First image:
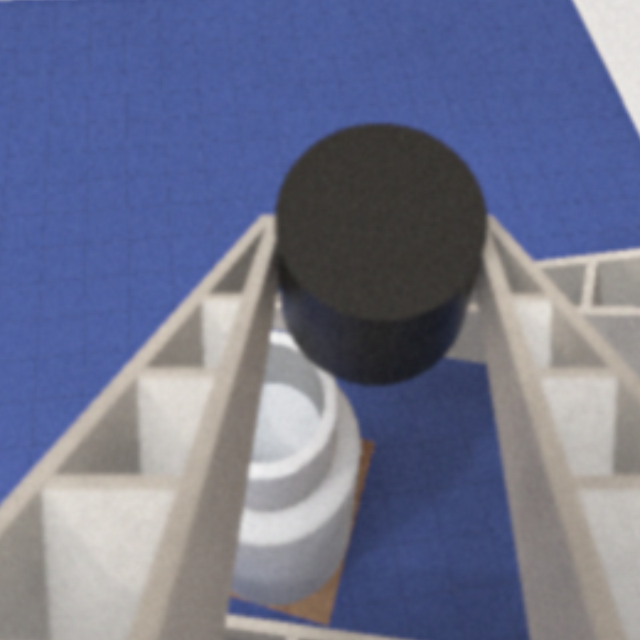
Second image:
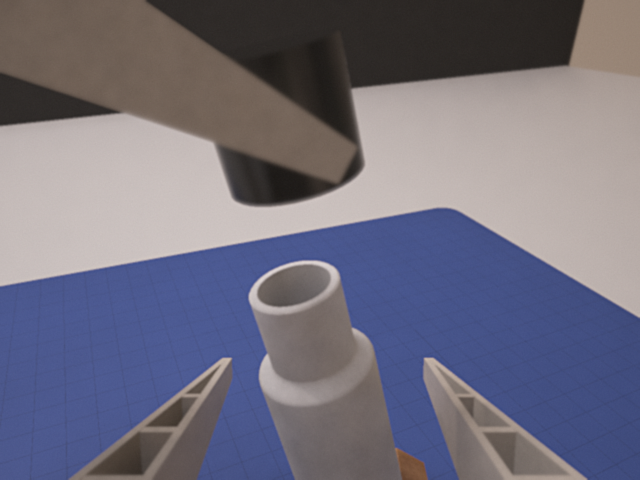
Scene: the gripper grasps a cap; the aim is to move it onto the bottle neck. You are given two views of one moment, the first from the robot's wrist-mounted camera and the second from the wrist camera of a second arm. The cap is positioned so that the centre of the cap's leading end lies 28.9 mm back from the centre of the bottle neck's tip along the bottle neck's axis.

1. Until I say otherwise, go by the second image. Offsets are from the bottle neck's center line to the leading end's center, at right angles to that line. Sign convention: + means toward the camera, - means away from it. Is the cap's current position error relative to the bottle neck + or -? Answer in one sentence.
The error is +.

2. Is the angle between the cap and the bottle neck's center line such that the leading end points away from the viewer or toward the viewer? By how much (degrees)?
0°

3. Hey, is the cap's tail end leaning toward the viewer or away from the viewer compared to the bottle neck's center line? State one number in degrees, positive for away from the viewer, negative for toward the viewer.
0

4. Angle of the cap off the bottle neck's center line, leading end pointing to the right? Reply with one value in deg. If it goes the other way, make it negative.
0
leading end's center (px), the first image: (373, 291)
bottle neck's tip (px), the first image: (265, 401)
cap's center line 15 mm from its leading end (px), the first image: (379, 241)
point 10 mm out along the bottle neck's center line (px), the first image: (263, 378)
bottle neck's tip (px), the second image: (293, 284)
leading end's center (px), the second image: (297, 177)
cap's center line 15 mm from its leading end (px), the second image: (275, 91)
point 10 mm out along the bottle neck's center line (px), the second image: (282, 246)
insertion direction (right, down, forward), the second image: [0.21, 0.86, 0.46]
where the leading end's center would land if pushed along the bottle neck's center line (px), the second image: (331, 310)
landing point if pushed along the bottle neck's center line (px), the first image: (365, 368)

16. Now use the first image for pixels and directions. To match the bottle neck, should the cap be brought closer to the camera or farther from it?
Closer

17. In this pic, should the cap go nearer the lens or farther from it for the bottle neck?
Nearer
